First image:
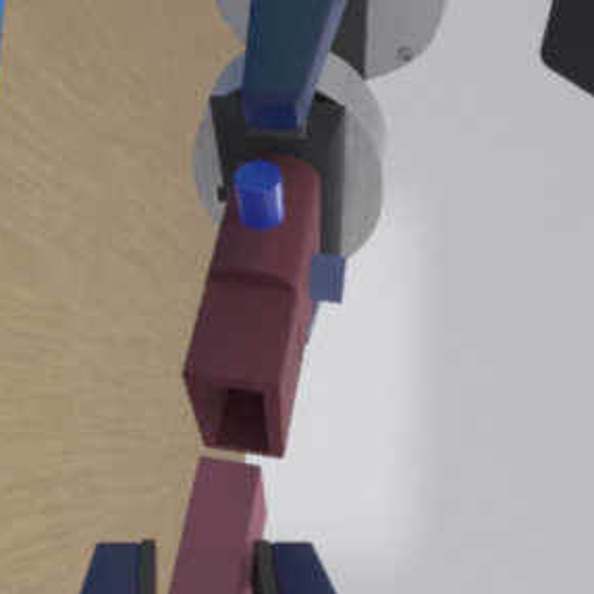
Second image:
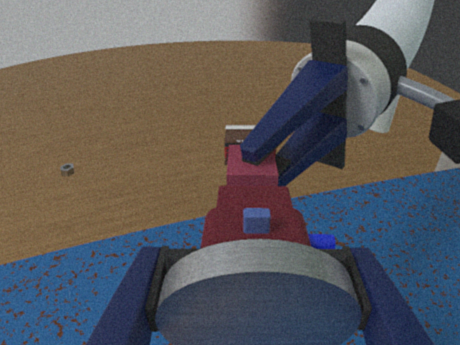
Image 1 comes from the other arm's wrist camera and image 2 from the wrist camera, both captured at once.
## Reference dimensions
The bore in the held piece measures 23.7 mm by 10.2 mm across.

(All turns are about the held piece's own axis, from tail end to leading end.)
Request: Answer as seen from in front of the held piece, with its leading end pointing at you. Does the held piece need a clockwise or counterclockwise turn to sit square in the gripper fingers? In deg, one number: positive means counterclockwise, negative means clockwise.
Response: 0
